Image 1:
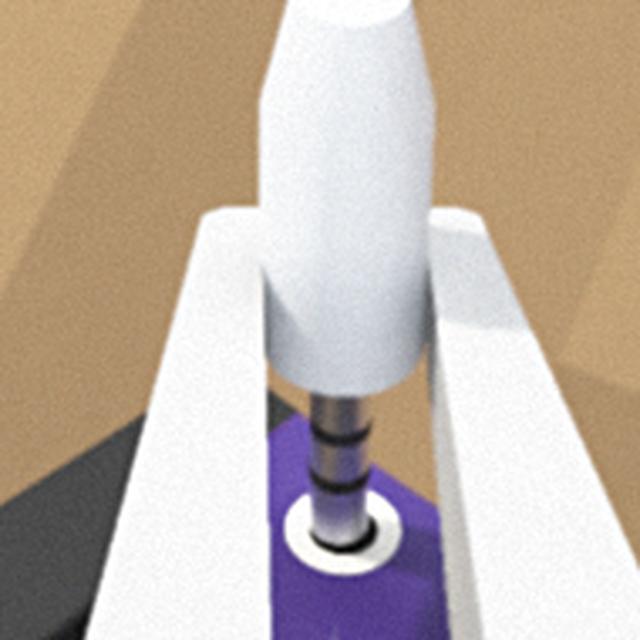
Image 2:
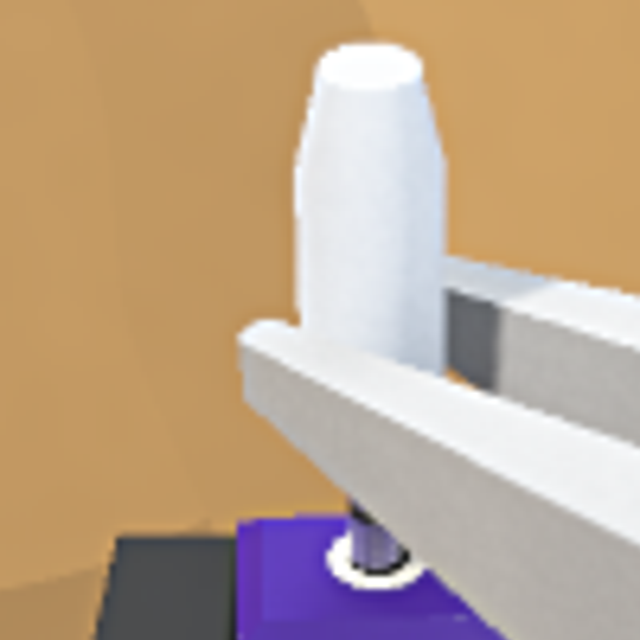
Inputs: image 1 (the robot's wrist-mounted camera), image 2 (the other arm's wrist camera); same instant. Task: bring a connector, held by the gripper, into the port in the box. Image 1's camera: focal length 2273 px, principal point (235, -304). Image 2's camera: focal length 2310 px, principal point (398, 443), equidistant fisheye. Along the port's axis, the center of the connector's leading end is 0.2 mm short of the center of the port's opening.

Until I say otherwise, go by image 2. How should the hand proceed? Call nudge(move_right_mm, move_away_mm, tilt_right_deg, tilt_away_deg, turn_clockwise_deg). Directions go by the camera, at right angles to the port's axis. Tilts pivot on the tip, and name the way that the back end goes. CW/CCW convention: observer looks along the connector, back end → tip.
nudge(0.2, 0.2, 0, 0, 0)

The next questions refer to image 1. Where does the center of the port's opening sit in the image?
(343, 529)

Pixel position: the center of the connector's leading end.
(338, 527)

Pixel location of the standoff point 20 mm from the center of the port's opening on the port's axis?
(350, 254)

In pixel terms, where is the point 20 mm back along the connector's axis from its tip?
(344, 252)

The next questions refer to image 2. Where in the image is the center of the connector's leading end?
(375, 558)

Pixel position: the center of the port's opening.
(378, 558)

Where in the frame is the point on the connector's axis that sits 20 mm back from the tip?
(372, 307)

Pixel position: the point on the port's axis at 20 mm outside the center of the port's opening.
(376, 307)

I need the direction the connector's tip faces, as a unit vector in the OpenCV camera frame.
[0.01, 0.82, 0.58]

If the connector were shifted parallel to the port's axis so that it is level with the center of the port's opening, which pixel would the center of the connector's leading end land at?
(375, 560)

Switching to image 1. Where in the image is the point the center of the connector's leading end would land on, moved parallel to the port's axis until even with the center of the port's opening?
(337, 529)
